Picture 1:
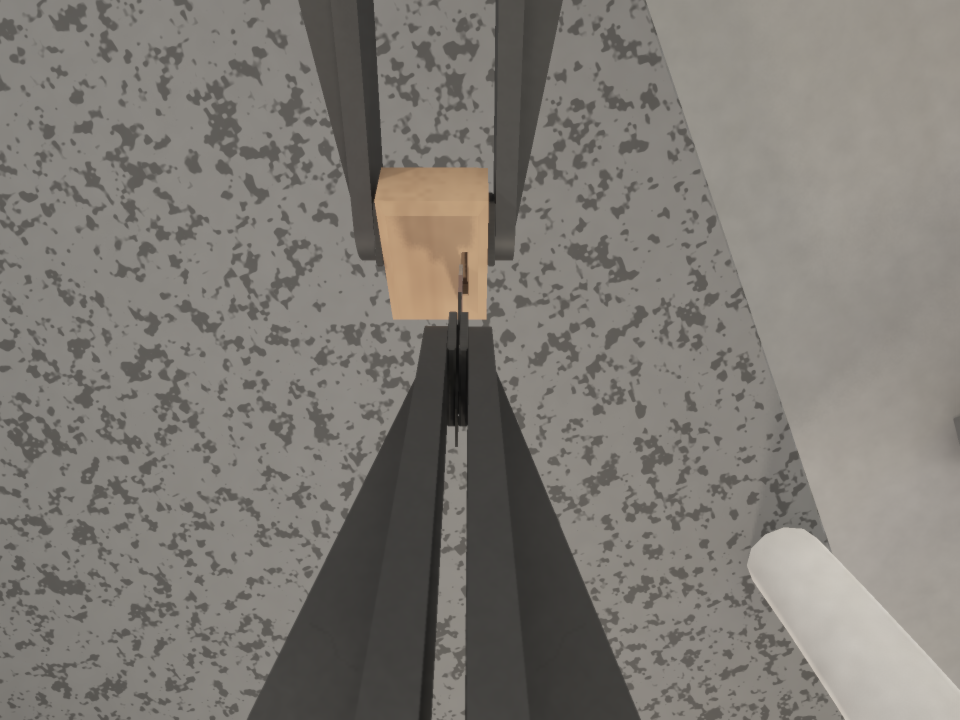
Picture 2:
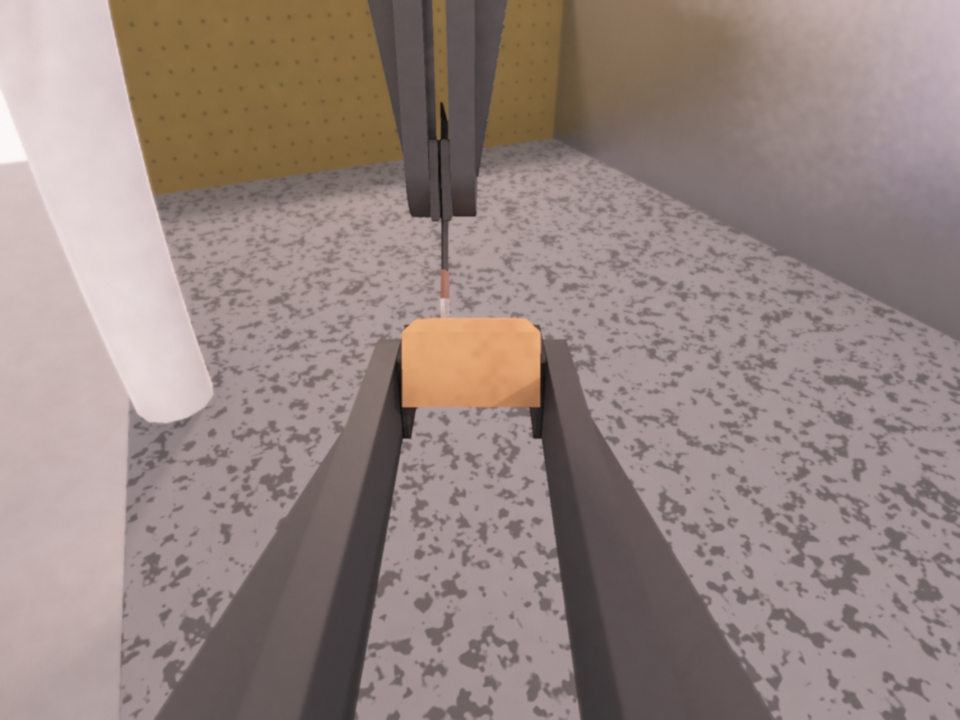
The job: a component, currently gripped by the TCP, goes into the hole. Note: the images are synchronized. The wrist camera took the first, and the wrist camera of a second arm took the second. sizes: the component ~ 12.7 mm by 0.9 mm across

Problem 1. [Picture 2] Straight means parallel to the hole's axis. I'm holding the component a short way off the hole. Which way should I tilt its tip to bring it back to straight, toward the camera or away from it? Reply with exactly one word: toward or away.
toward
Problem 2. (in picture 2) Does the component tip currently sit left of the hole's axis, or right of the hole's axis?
Right
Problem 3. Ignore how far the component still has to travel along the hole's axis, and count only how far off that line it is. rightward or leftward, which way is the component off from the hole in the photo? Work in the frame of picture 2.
rightward
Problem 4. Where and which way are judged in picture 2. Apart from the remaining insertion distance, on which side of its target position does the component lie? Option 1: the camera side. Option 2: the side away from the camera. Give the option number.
2
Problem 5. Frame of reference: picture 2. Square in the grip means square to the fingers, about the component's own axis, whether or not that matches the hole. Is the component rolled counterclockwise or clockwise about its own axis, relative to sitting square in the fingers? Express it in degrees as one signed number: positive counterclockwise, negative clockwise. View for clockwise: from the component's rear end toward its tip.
0
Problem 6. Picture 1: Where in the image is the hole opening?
(464, 274)
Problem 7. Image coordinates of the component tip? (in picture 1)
(460, 284)
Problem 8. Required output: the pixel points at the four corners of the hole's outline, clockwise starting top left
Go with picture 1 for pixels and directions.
(461, 252), (467, 252), (467, 294), (462, 294)
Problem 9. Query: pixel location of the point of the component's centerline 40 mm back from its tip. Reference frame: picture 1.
(456, 415)
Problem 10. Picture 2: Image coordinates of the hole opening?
(439, 318)
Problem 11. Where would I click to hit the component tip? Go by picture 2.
(445, 316)
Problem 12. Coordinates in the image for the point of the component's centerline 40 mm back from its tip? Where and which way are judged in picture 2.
(444, 128)
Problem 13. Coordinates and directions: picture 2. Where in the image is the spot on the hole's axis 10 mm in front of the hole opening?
(439, 271)
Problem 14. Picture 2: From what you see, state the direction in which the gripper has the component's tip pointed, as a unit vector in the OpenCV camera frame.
[0.00, 0.99, 0.11]
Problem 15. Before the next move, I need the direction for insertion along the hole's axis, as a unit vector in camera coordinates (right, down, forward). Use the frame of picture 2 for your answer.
[0.00, 1.00, 0.08]
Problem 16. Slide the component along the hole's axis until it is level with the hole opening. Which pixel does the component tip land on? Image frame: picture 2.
(445, 318)
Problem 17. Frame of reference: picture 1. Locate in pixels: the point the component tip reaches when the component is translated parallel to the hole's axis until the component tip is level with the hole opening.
(460, 284)
